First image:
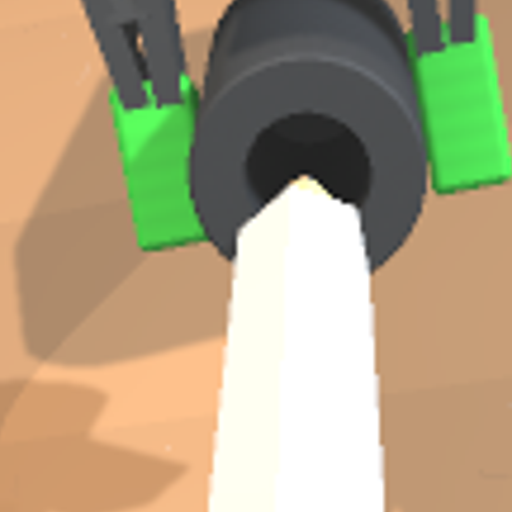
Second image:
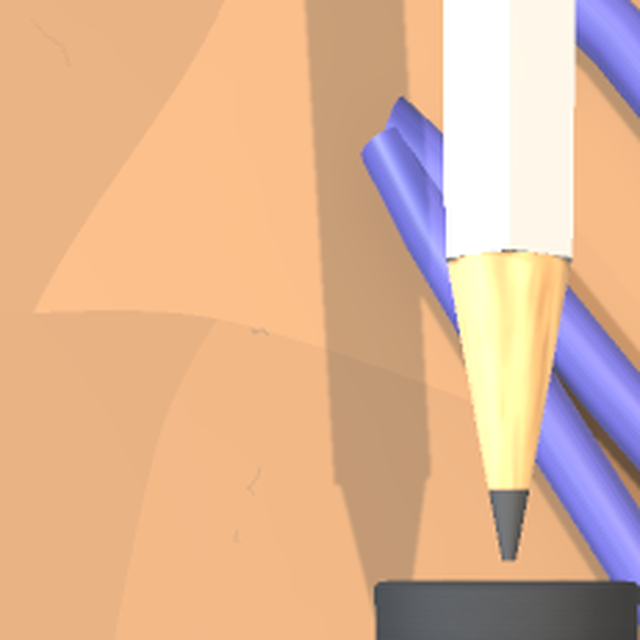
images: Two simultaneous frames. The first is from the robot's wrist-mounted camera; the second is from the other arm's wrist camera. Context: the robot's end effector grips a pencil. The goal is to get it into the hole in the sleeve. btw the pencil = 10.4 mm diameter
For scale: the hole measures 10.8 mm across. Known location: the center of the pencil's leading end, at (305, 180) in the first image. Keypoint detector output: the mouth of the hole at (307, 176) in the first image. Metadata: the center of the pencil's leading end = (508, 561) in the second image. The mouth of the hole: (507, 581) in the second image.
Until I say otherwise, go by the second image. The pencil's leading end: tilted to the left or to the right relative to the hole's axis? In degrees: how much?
0.0 deg
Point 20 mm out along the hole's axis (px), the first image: (306, 243)
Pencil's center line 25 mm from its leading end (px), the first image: (304, 268)
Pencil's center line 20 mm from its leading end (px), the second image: (509, 279)
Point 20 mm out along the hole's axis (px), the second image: (507, 301)
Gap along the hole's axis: 2 mm
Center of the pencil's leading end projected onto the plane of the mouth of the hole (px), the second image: (508, 581)
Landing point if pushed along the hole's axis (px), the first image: (305, 176)
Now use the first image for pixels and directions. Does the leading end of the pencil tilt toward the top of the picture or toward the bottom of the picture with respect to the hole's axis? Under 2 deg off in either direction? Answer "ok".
ok
